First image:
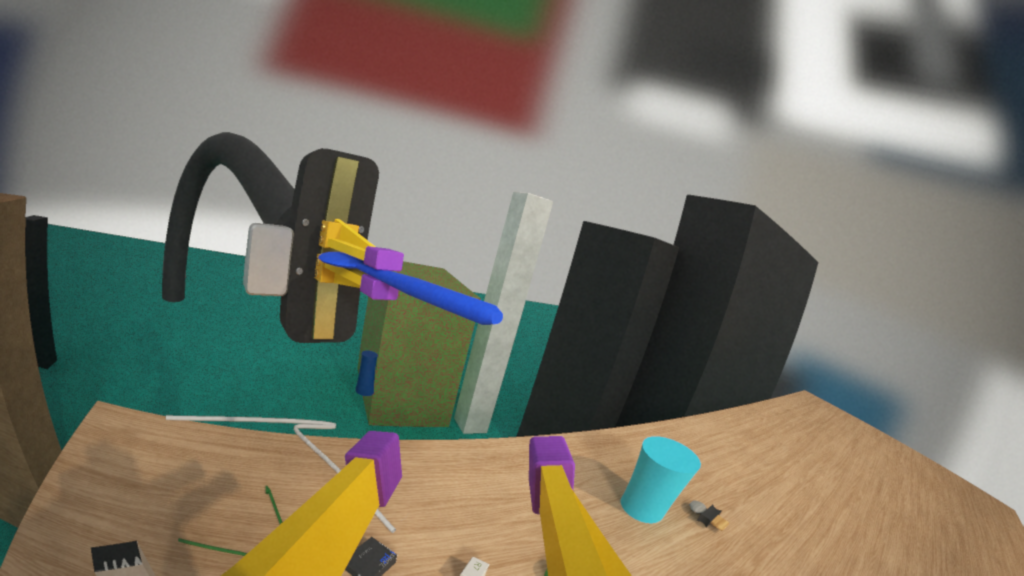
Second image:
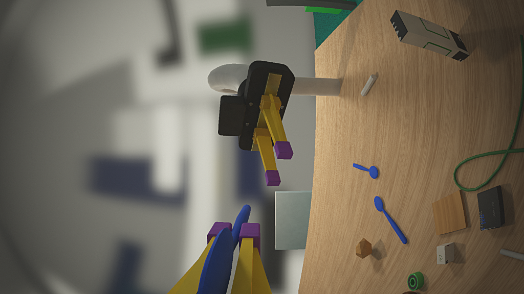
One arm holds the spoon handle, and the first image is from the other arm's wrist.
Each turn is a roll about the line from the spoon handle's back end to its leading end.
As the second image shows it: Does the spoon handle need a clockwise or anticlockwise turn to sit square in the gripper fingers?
Anticlockwise
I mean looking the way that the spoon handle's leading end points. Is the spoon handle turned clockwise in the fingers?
Yes
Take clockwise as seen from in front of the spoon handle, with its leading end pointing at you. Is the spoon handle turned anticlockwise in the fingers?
Yes
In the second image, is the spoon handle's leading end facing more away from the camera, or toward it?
Away
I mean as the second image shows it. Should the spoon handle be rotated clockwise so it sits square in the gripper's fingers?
No
